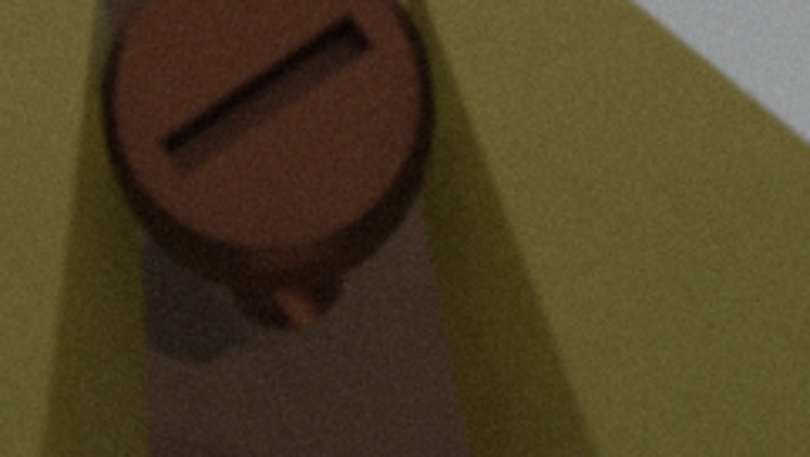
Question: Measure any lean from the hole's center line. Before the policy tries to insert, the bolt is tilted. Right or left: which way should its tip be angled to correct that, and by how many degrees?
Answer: Left, 14 degrees
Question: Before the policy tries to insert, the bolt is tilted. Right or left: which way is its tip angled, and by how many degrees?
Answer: Right, 14 degrees
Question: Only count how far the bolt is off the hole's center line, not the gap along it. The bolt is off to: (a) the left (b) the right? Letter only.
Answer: b
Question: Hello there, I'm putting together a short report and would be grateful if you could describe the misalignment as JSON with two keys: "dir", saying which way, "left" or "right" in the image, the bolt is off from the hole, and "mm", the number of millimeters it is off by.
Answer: {"dir": "right", "mm": 5.5}
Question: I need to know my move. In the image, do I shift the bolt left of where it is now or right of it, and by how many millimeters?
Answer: Left of it, 5.5 mm
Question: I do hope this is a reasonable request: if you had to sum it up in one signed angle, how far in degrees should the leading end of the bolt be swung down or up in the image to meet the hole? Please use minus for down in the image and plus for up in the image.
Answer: +7°
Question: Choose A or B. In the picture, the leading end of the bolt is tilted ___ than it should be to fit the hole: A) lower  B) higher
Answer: A
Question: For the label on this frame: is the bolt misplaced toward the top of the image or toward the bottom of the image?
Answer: Top
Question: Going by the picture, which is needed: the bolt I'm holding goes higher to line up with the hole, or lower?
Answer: lower
